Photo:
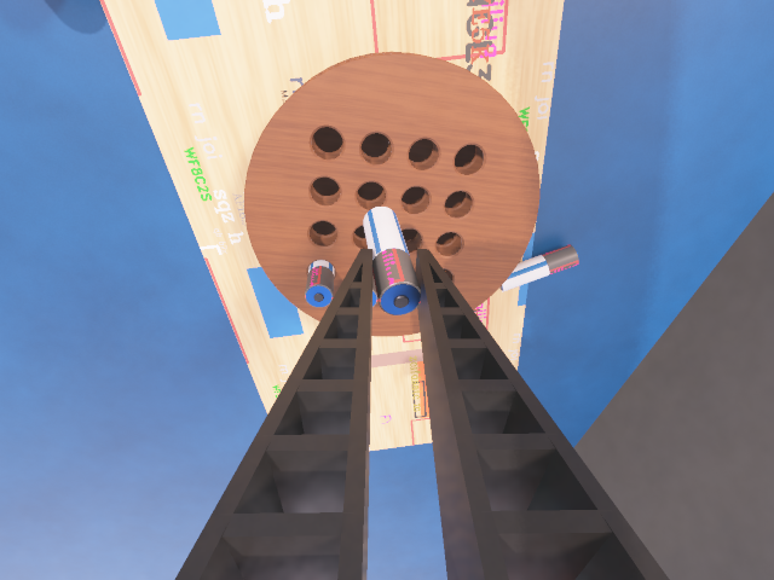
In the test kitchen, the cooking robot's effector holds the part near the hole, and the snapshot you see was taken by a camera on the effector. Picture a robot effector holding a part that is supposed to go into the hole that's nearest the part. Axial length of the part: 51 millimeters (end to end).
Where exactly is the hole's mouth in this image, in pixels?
(371, 197)
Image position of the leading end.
(380, 221)
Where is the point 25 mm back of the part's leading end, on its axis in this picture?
(389, 255)
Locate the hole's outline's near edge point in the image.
(368, 182)
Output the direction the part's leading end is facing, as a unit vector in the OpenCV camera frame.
[-0.15, -0.64, 0.76]
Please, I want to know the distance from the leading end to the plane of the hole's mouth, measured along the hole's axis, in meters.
0.0381
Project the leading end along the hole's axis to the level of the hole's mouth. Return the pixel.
(374, 191)
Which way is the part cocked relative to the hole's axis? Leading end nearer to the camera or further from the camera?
nearer
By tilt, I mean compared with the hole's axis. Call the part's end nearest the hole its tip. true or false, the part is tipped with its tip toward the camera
true
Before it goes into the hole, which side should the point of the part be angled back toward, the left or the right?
It should be angled back toward the right.
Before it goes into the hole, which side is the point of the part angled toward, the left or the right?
It's angled toward the left.
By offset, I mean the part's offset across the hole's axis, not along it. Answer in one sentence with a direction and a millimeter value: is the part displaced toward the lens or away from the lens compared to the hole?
It is displaced 2.5 mm toward the lens.
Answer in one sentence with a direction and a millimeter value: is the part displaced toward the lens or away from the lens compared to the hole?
It is displaced 2.5 mm toward the lens.
